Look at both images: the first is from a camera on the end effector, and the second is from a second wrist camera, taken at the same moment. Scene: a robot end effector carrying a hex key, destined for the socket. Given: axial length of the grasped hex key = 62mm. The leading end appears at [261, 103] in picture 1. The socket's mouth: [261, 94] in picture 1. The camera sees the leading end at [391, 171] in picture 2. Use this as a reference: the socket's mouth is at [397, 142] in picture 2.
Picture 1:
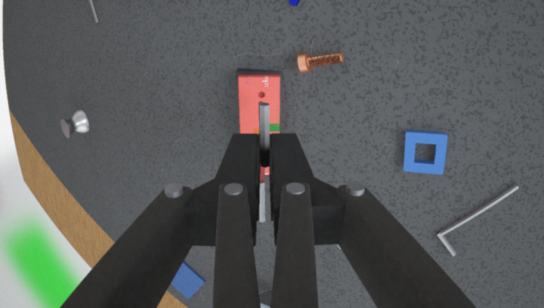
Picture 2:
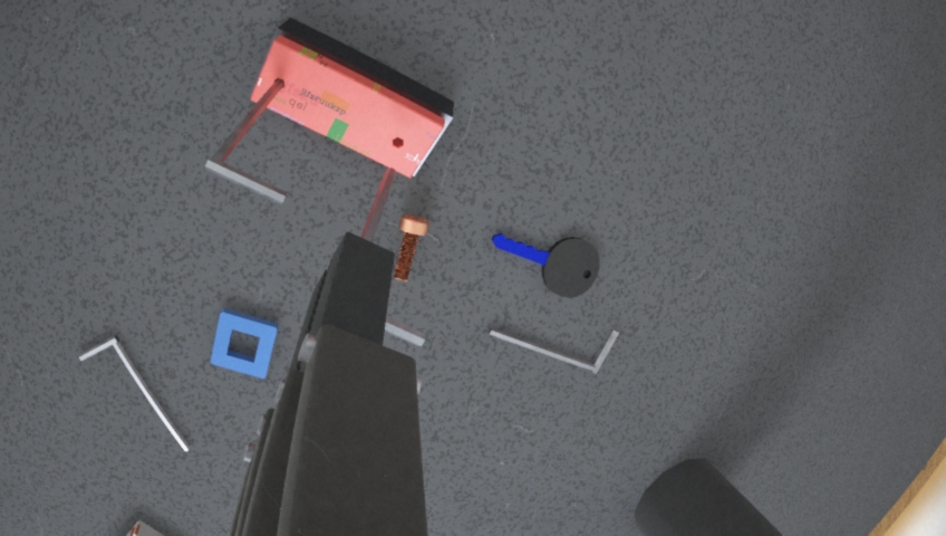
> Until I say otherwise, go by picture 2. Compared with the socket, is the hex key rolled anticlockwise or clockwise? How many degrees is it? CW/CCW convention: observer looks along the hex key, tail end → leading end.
Hard to tell from this view: somewhere between 18 degrees clockwise and 12 degrees anticlockwise. I'd look again from closer, or from another side.
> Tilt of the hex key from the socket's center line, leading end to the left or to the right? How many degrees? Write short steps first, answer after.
Leading end at [391, 171]
30 mm back along its center line: [371, 226]
If it were straight, that would be at [377, 227]
The difference has a component of 6.8 px to the left
At about 3.59 px/mm, that's 6.8 / 3.59 = 1.9 mm
Its tail end leans asin(1.9 / 30) = 4° that way, so its leading end points to the right
Final answer: 4 degrees right
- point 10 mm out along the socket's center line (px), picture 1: [261, 99]
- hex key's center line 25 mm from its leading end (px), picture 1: [262, 121]
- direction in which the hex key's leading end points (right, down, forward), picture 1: [-0.05, -0.48, 0.87]
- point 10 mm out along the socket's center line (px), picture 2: [394, 156]
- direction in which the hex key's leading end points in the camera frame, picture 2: [0.06, -0.65, 0.75]
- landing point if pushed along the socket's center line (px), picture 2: [398, 143]
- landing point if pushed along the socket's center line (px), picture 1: [261, 94]
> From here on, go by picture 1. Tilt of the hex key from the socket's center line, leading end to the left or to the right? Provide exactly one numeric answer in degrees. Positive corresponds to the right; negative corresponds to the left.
-2
